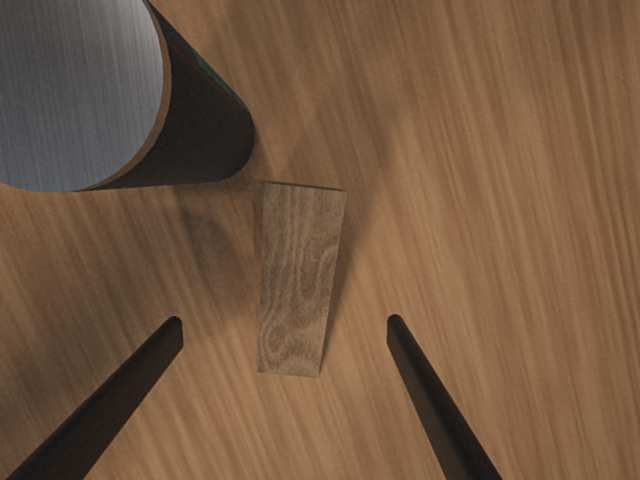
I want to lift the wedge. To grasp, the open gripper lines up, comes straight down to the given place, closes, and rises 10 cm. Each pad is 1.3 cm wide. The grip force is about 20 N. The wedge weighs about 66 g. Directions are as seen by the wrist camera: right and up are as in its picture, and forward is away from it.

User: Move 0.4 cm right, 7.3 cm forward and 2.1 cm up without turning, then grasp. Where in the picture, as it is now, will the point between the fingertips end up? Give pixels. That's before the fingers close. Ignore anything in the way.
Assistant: (304, 259)

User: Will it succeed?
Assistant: Yes.
